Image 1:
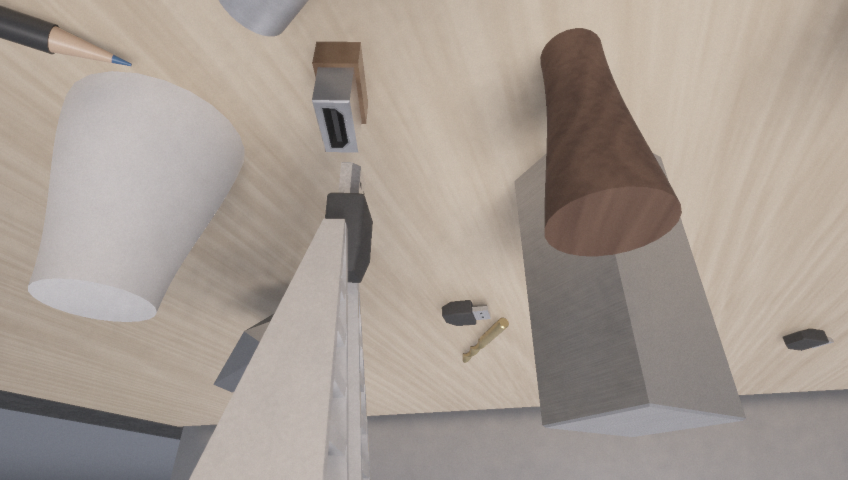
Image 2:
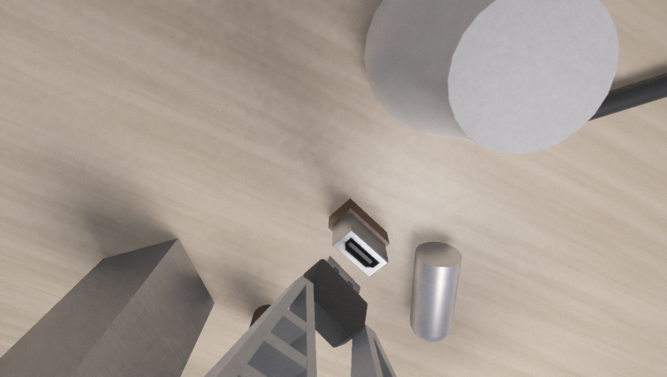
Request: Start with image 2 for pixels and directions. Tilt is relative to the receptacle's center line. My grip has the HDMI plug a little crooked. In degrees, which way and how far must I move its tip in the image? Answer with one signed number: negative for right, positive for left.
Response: 7.7°
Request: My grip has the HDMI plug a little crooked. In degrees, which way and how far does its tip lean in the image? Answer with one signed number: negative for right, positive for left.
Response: -7.7°
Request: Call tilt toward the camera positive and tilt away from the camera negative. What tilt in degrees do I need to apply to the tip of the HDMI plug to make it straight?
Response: +10.7°
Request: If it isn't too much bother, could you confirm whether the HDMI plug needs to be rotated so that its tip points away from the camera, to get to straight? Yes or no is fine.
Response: No
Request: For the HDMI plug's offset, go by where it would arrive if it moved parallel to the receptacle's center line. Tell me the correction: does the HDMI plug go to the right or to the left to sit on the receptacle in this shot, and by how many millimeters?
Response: To the right, 6.9 millimeters
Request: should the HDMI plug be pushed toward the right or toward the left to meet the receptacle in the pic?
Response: toward the right
